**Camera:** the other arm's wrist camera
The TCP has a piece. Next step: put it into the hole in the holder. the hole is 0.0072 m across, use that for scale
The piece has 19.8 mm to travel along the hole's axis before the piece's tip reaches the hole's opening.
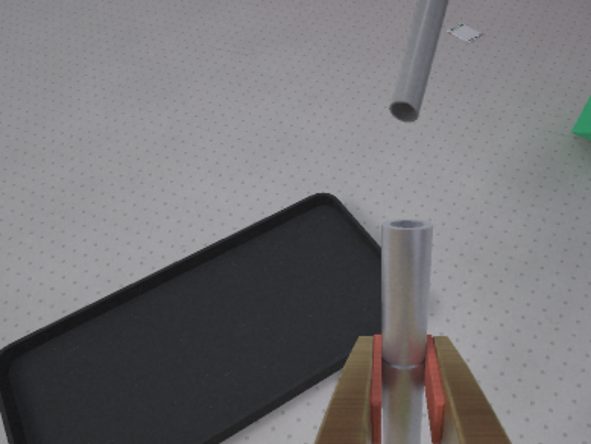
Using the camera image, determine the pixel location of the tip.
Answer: [404, 112]
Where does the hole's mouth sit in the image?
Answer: [407, 224]
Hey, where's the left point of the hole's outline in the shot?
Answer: [390, 224]
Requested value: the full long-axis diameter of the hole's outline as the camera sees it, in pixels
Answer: 34
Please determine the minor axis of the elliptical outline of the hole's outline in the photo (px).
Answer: 7
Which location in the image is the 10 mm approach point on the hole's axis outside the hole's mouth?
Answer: [408, 170]
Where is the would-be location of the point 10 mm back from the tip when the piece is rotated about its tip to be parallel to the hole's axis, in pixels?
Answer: [405, 46]
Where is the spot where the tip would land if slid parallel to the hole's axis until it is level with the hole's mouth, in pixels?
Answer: [401, 218]
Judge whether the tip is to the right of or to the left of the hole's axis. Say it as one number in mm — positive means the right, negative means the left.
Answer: -1
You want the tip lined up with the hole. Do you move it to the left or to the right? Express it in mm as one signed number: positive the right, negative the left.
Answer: 1
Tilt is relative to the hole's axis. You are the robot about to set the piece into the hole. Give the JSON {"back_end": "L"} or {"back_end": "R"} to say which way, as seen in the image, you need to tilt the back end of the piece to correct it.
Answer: {"back_end": "L"}
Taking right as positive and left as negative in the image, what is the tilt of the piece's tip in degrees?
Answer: -13°
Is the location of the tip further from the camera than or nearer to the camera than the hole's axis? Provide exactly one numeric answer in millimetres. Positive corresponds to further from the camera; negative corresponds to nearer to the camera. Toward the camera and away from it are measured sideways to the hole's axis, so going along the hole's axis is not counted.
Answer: 6
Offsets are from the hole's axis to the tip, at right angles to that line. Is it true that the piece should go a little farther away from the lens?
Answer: No
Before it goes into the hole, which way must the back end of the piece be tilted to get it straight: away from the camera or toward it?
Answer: The back end must be tilted 33° toward the camera.
